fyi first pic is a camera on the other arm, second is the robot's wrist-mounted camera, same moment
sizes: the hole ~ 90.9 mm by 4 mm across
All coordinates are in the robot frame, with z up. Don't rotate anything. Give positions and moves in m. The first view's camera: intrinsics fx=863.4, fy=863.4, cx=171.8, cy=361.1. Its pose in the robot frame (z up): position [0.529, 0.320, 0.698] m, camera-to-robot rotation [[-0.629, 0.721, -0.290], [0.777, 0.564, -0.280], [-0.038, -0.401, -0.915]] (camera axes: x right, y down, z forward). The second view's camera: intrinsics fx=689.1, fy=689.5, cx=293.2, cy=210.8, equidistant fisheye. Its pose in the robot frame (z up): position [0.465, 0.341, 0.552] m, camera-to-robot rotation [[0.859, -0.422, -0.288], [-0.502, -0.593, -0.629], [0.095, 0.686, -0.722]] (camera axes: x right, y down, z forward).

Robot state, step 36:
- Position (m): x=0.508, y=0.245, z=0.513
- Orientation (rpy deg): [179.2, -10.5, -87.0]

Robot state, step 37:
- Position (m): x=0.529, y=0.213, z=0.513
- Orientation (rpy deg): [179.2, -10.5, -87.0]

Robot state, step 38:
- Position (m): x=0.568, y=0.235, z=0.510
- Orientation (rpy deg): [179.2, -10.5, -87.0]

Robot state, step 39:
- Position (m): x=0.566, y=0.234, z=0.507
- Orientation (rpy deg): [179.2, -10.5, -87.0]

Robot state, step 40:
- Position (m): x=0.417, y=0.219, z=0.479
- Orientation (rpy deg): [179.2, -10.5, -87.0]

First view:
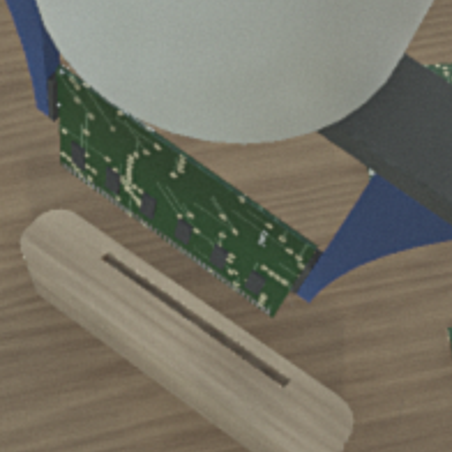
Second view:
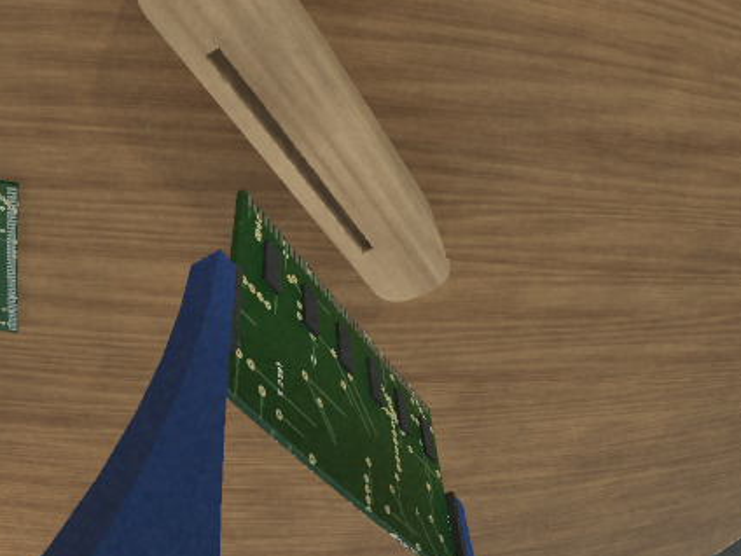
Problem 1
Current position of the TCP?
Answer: x=0.417, y=0.219, z=0.479

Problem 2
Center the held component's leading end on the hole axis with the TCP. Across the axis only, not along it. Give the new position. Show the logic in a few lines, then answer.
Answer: Now at x=0.417, y=0.219, z=0.479
Move by x=-0.003, y=0.008, z=0.000
x: 0.417 - 0.003 = 0.414
y: 0.219 + 0.008 = 0.227
z: 0.479 + 0.000 = 0.479
=> x=0.414, y=0.227, z=0.479
